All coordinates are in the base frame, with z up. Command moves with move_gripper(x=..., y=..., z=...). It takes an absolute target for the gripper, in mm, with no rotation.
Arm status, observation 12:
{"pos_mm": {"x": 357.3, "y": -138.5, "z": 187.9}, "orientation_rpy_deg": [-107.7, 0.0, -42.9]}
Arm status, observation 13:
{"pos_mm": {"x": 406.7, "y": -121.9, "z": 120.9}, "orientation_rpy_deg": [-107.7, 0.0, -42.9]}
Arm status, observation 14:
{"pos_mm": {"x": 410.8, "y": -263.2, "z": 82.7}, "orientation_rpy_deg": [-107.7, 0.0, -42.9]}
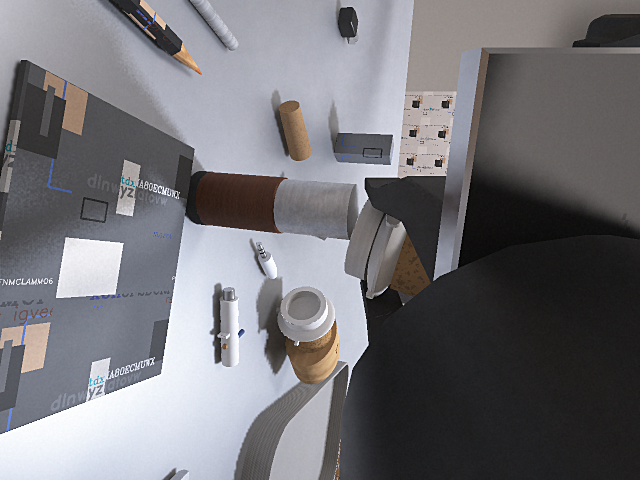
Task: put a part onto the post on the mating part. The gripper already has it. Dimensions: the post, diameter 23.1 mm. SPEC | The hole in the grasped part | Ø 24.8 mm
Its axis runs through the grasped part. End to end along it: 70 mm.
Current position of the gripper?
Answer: {"x": 410.8, "y": -263.2, "z": 82.7}
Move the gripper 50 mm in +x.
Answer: move_gripper(x=460.8, y=-263.2, z=82.7)
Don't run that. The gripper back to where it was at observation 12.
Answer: move_gripper(x=357.3, y=-138.5, z=187.9)
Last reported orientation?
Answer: [-107.7, 0.0, -42.9]
